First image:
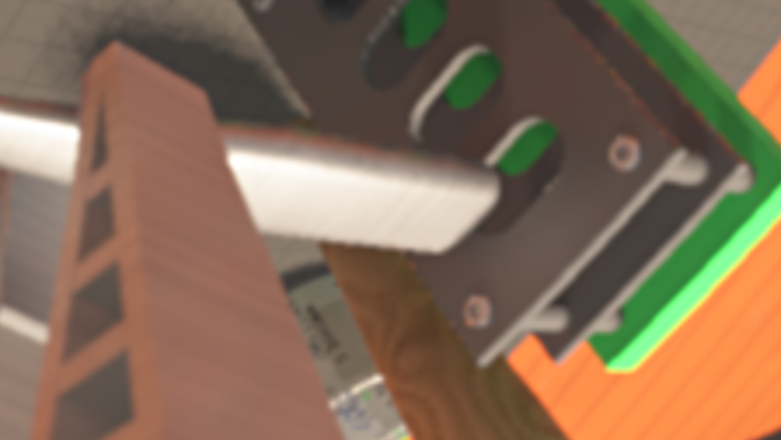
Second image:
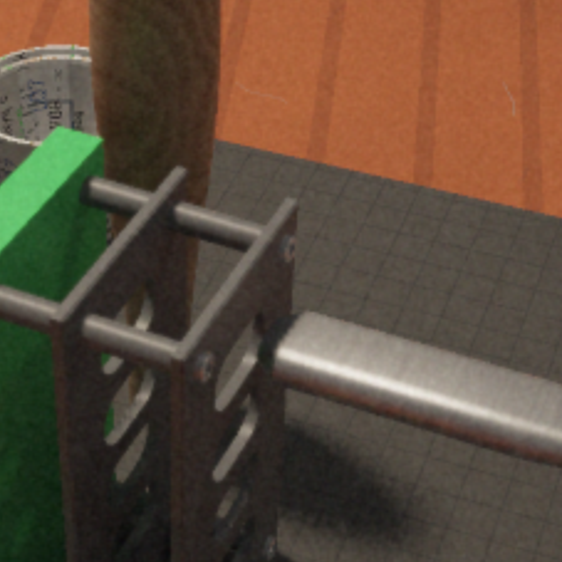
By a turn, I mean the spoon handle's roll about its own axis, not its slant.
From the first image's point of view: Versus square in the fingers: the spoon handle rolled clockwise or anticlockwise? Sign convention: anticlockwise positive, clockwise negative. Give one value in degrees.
9
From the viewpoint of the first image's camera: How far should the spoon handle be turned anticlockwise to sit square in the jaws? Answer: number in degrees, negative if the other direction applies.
-9
